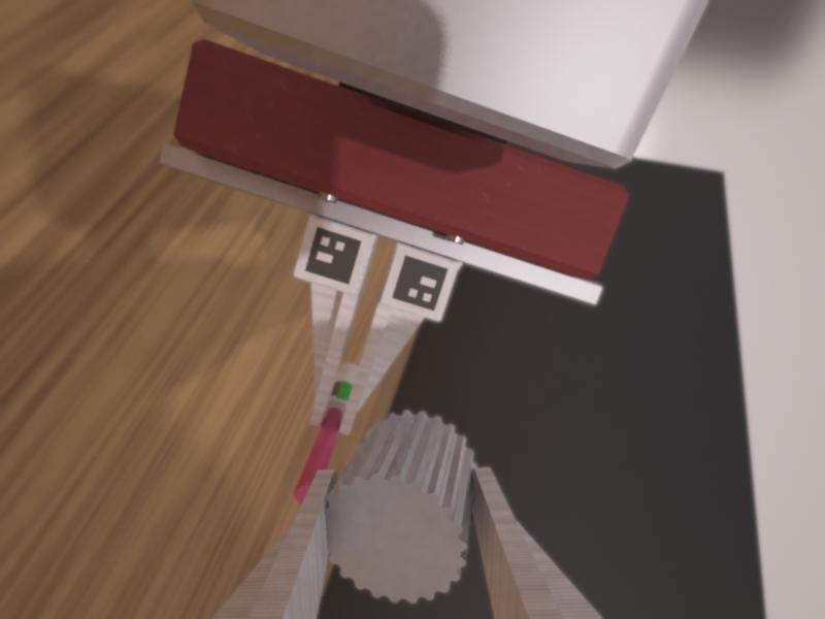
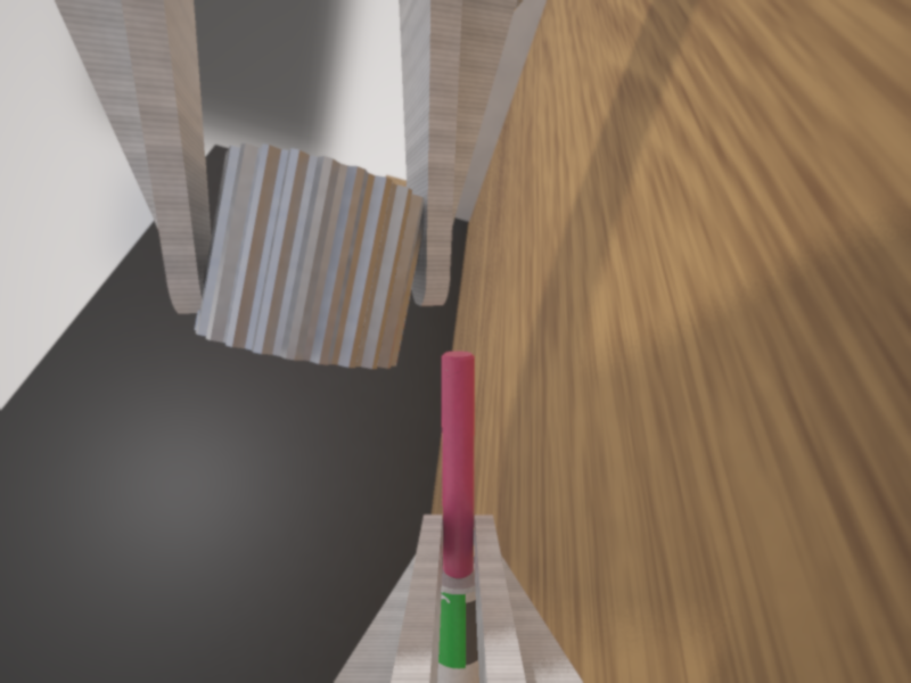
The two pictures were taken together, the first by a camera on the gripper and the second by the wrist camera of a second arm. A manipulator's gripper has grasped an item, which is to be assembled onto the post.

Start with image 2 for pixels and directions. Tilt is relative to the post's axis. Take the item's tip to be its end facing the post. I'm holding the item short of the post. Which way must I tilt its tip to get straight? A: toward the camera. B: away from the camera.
B

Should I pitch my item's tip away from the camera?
Yes.

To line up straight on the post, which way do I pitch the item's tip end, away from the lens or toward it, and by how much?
Away from the lens, 5°

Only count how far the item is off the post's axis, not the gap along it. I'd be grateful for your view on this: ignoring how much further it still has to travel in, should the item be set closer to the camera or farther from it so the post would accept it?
farther

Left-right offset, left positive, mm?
23.8 mm

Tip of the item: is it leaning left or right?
Left.

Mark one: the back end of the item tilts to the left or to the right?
right
